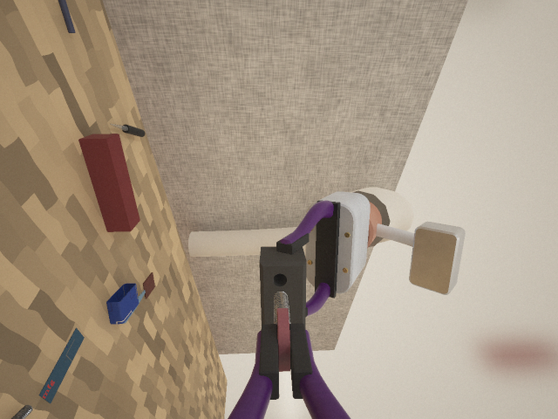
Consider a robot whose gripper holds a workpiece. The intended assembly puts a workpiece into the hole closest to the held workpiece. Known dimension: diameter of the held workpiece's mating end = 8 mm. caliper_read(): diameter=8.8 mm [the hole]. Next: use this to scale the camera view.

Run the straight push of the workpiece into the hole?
Yes. It's lined up and straight, so slide it straight in.
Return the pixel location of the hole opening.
[279, 280]
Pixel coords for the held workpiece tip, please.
[280, 297]
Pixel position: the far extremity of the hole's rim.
[280, 286]
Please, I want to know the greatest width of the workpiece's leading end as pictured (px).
14
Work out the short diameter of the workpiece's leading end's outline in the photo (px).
12
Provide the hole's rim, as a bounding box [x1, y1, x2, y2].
[272, 273, 286, 286]
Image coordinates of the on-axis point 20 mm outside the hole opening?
[280, 297]
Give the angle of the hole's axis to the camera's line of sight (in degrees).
28
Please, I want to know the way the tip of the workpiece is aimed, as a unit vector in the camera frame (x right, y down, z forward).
[-0.02, -0.27, 0.96]
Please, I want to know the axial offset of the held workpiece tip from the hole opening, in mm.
19.7
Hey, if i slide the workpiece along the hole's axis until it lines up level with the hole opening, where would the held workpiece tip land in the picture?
[279, 280]
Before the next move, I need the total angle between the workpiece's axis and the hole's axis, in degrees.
0
